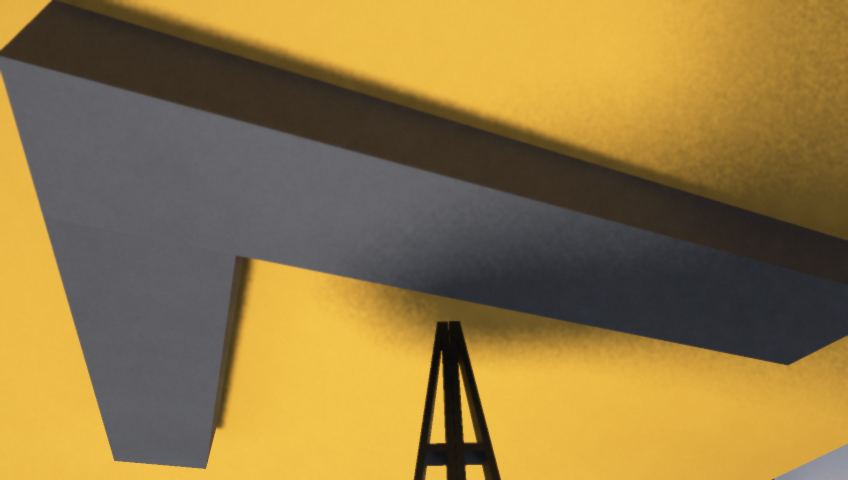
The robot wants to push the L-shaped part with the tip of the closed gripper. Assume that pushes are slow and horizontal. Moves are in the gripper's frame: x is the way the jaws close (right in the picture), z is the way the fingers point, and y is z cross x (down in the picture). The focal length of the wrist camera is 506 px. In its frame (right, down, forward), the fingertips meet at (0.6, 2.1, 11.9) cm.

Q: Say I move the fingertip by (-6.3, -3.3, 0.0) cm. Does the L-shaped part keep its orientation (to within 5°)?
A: Yes
